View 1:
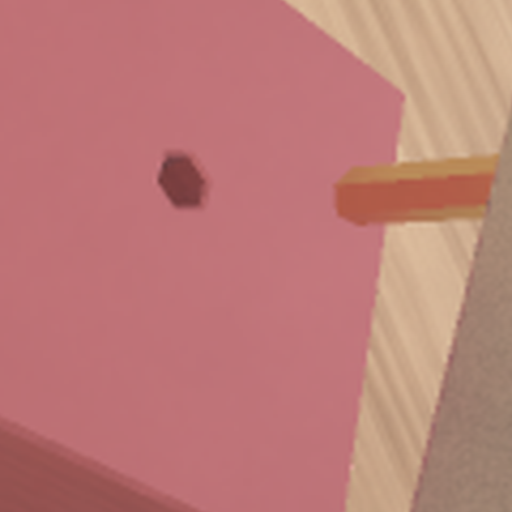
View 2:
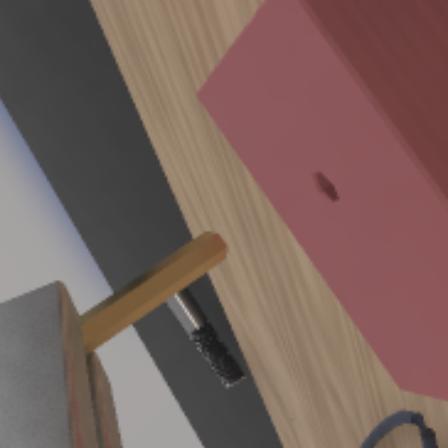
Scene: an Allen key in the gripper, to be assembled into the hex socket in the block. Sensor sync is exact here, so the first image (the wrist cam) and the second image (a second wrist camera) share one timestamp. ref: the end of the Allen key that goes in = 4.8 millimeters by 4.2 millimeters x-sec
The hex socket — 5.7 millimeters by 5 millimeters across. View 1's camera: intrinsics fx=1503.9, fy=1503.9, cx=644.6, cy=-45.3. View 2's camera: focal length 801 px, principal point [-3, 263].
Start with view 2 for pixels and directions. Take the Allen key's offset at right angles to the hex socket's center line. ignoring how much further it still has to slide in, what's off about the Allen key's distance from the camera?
it's too close
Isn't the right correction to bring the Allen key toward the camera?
No
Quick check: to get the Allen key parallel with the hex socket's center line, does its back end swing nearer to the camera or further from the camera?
Further
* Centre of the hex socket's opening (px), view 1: [185, 180]
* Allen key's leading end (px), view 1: [352, 196]
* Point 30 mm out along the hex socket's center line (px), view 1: [433, 60]
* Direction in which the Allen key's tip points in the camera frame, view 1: [-0.78, 0.15, 0.61]
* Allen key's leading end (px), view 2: [217, 243]
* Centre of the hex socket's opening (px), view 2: [325, 188]
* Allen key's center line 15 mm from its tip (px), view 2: [138, 298]
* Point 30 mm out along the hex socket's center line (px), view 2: [160, 296]
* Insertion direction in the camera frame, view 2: [0.83, -0.55, -0.02]
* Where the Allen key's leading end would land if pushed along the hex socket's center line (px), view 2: [336, 165]
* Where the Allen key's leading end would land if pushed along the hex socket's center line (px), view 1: [185, 270]
